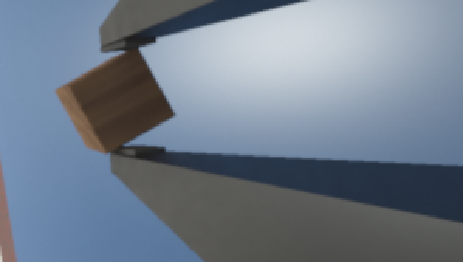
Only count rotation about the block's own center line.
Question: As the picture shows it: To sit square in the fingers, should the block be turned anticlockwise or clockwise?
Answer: Clockwise
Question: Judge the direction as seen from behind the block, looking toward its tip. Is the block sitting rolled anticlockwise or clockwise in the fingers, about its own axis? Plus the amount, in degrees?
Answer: Anticlockwise, 24°
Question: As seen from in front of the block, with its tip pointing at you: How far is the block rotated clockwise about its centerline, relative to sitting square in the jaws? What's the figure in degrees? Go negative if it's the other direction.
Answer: 24
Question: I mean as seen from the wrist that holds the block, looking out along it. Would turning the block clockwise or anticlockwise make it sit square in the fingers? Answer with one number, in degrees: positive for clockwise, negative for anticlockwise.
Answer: 24
